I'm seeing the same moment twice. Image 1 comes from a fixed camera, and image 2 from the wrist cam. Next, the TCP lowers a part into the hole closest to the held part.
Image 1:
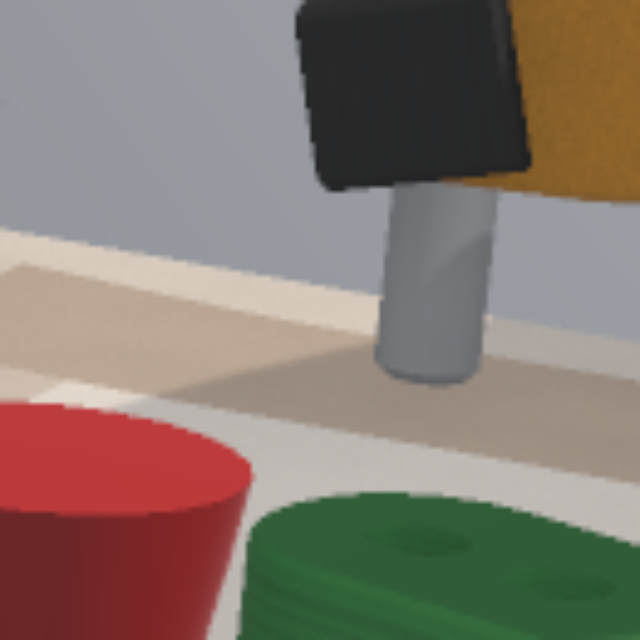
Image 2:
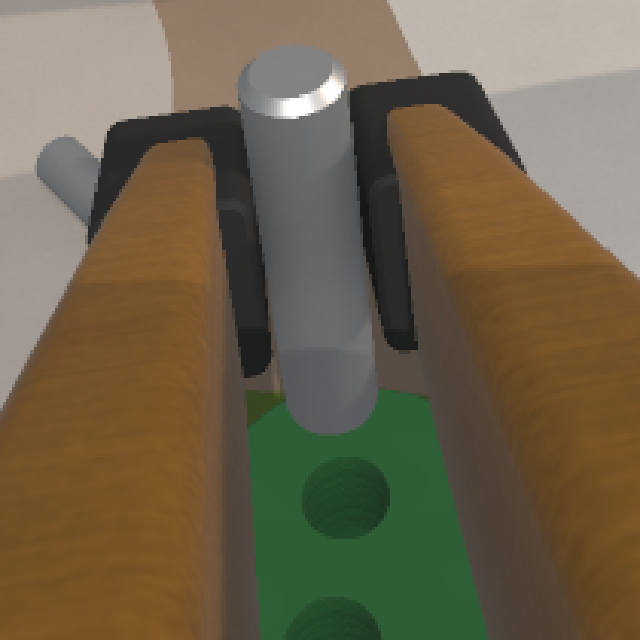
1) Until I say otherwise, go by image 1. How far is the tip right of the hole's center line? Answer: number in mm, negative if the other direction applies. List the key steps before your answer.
Tip at [425, 375], hole at [417, 539]
Gap along the axis ≈ 12.2 mm
Pushed straight in, it lands at [407, 537]
Its miss has a component of 10.4 px left
Scale that way ≈ 13.75 px/mm
Offset = 10.4 / 13.75 = 0.8 mm
=> -0.8

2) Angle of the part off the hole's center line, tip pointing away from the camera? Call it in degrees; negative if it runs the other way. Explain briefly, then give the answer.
If it were straight, the part would be seen about 76° from end-on
It's seen about 76° from end-on
Its tail end leans 76 - 76 = 0°
=> 0

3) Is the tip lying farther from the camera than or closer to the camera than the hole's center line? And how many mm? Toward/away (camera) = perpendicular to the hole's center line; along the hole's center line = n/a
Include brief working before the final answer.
Image 1: tip at [425, 375], hole at [417, 539]
Image 2: tip at [332, 400], hole at [345, 497]
Let g be the gap along the axis, d the offset away from image 1's camera, and s the offset to the right in image 1
s ≈ -0.8 mm
In image 1 it looks 11.8 mm out along the axis: 0.96 g + 0.27 d = 11.8
In image 2 it looks 0.0 mm across the axis (right is positive): 0.91 d + 0.42 s = 0.0
Solving: g = 12.2 mm, d = 0.4 mm
=> farther, 0.4 mm
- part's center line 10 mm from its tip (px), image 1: [440, 240]
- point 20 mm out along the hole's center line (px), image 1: [447, 272]
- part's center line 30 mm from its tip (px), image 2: [297, 130]
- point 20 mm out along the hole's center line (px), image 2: [326, 346]
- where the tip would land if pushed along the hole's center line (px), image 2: [343, 488]
